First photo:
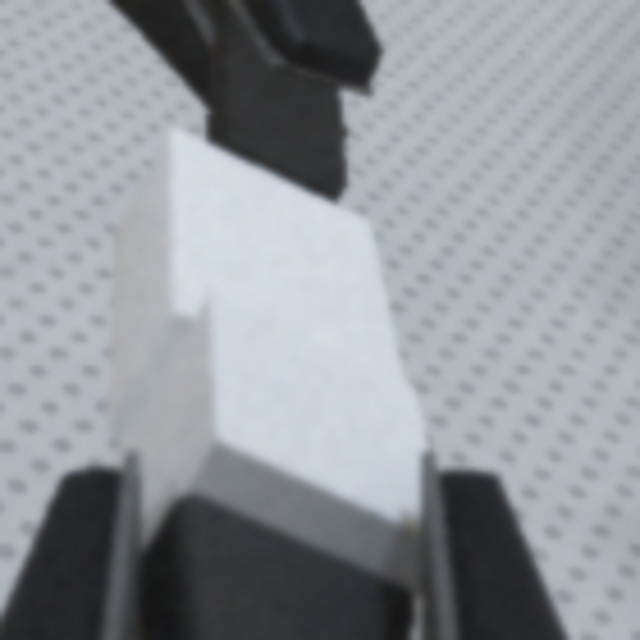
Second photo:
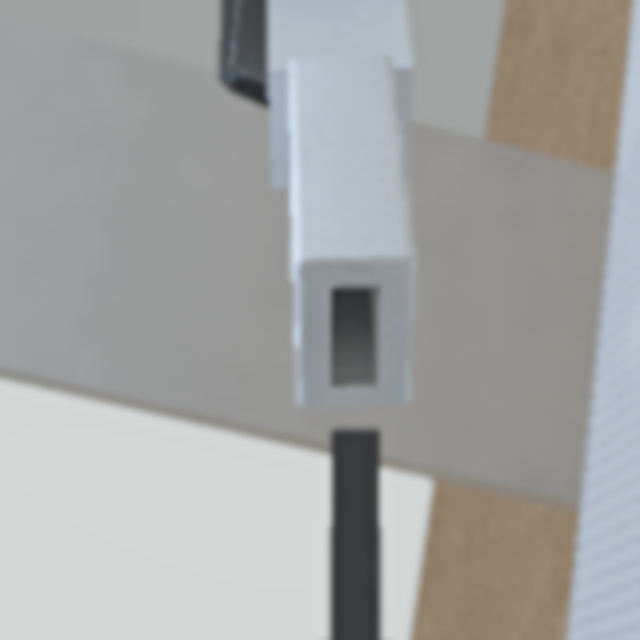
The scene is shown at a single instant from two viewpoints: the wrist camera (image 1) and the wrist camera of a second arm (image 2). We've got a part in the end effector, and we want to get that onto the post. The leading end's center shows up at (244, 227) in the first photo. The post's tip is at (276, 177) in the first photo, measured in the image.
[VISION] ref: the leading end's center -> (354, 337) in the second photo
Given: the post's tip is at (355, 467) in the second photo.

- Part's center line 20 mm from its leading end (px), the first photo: (258, 396)
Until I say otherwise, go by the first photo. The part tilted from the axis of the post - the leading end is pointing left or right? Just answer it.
Left
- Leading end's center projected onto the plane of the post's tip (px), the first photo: (245, 161)
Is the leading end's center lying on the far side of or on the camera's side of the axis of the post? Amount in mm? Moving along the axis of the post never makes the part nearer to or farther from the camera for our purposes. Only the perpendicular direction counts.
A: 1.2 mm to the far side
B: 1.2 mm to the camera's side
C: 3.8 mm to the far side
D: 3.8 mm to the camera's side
B
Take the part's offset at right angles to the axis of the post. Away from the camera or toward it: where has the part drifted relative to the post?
Toward it
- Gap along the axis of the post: 9.2 mm
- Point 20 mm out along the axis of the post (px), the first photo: (276, 335)
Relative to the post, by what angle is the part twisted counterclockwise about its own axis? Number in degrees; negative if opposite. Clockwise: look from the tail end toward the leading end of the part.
0
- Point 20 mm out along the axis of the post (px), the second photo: (355, 250)
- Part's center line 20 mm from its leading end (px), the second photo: (342, 153)
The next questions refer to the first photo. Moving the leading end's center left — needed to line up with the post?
No
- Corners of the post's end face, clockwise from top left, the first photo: (230, 142), (333, 194), (321, 212), (219, 160)
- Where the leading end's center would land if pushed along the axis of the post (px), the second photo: (354, 444)
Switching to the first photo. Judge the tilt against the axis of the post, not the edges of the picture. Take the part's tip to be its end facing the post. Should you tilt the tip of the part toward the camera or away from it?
toward
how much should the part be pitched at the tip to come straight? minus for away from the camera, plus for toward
+2°
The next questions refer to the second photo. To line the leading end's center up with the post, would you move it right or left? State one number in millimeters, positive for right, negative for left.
+0.1
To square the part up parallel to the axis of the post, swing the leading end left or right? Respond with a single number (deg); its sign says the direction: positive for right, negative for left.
-3
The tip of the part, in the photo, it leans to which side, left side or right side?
right
